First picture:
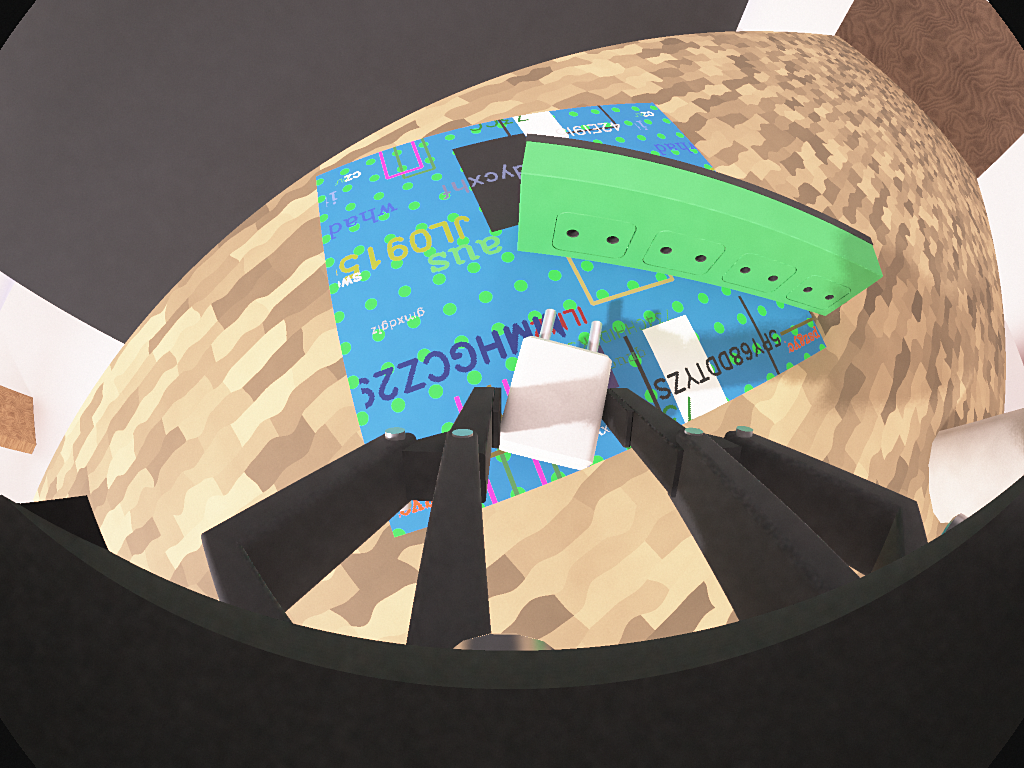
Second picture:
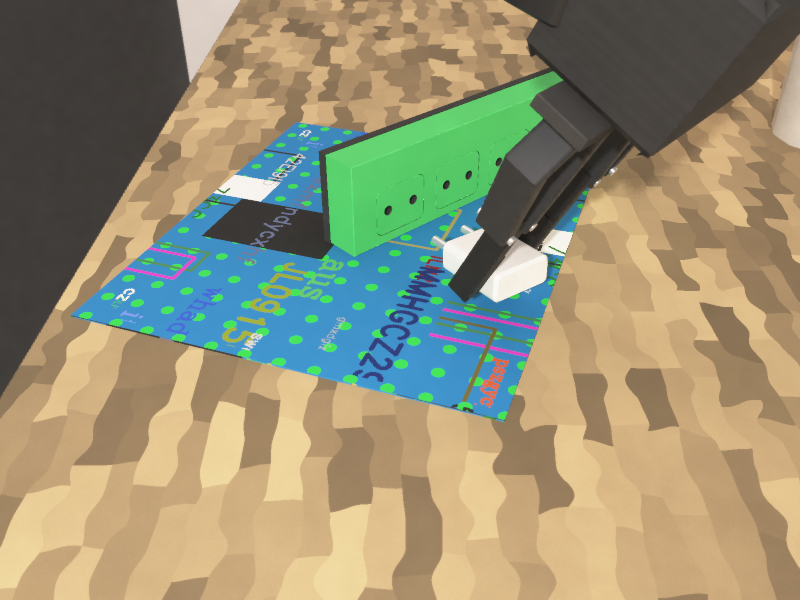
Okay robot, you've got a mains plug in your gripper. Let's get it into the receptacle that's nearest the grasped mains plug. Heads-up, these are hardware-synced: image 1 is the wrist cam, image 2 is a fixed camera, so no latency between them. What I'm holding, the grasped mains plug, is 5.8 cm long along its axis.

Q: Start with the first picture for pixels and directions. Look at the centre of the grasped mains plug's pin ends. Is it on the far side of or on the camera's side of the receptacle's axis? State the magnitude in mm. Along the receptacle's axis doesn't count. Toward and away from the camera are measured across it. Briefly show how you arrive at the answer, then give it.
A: The first picture: tip at (574, 316), receptacle at (592, 236)
The second picture: tip at (448, 233), receptacle at (400, 205)
Let g be the gap along the axis, d the offset away from the first picture's camera, and s the offset to the right in the first picture
s ≈ -6.4 mm
In the first picture it looks 32.1 mm out along the axis: 0.78 g + 0.63 d + 0.01 s = 32.1
In the second picture it looks 1.6 mm across the axis (down is positive): 0.66 d - 0.75 s = 1.6
Solving: g = 45.2 mm, d = -4.8 mm
Final answer: 4.8 mm to the camera's side
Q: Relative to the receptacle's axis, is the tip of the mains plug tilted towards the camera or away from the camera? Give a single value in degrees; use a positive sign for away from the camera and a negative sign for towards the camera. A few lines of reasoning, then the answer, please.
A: If it were straight, the mains plug would be seen about 63° from end-on
It's seen about 60° from end-on
Its back end leans 63 - 60 = 3° towards the camera, so its tip points away from the camera
Final answer: 3
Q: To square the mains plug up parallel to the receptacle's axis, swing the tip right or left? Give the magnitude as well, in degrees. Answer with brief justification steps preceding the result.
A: Tip at (574, 316)
50 mm back along its center line: (547, 437)
If it were straight, that would be at (564, 442)
The difference has a component of 16.8 px left
At about 2.79 px/mm, that's 16.8 / 2.79 = 6.0 mm
Its back end leans asin(6.0 / 50) = 7° that way, so its tip points right
Final answer: 7° left
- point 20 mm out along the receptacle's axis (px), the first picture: (591, 271)
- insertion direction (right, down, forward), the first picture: [0.12, -0.96, 0.27]
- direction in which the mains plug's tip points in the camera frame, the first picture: [0.25, -0.92, 0.31]
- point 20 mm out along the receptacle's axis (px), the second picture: (425, 217)
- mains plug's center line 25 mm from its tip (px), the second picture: (479, 252)
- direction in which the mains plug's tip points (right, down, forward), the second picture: [-0.57, -0.44, 0.70]
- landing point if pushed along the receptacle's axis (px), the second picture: (391, 203)
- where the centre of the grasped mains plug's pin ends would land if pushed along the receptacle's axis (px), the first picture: (579, 229)
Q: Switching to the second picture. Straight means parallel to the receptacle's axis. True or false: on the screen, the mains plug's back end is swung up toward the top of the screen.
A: False
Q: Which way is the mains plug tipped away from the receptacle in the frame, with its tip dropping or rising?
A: rising
